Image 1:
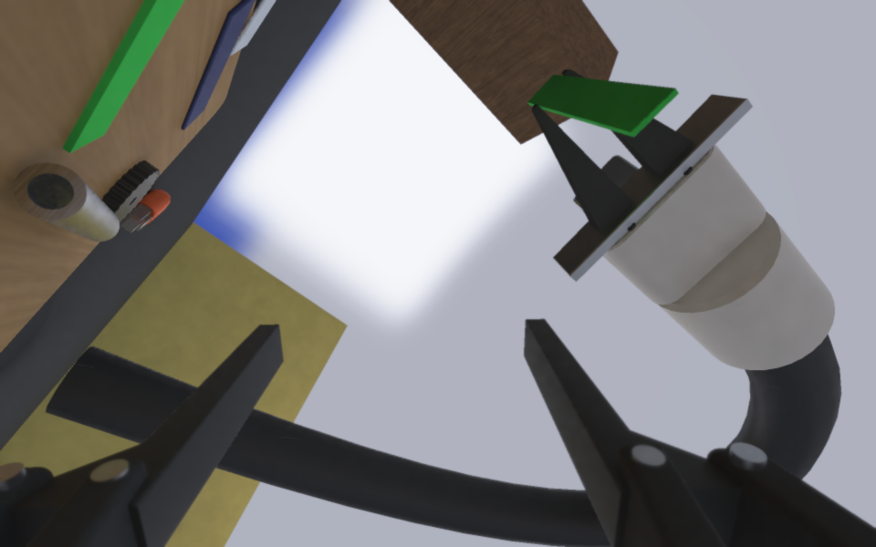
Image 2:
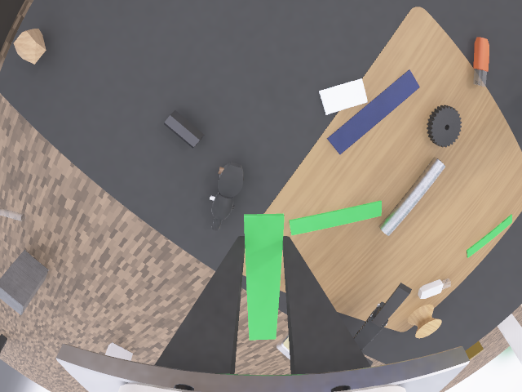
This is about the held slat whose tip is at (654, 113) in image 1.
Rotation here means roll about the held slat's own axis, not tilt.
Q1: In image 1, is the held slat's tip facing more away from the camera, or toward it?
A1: toward
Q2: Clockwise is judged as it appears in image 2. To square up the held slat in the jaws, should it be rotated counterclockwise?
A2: no
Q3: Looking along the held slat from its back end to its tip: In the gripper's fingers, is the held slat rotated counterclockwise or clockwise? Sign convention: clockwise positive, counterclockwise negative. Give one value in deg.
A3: -3
